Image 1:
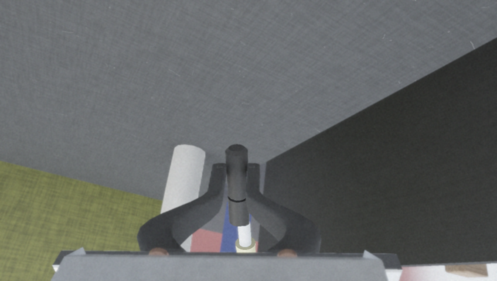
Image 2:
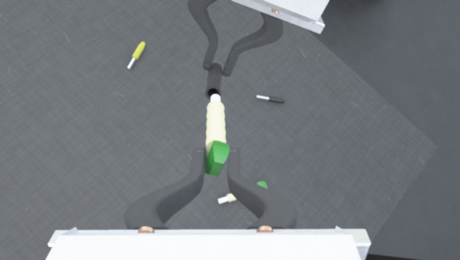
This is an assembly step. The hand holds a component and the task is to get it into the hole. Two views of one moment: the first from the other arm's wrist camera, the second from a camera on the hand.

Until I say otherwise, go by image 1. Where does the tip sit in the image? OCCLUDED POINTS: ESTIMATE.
x=243, y=222

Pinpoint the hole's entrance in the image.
x=239, y=219

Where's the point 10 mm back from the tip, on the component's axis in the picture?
x=245, y=239

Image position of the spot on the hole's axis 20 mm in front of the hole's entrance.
x=240, y=252

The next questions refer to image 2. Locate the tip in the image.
x=215, y=98

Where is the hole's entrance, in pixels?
x=213, y=93

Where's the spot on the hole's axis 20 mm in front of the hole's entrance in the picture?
x=211, y=110

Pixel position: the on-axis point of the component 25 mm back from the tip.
x=215, y=120

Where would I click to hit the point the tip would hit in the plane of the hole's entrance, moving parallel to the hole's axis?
x=215, y=96

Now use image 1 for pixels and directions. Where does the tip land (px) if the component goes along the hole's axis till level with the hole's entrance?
x=243, y=218

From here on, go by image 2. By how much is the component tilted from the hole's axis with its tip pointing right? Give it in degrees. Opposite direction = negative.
-2

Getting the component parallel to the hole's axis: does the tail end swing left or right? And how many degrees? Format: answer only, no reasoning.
2° left
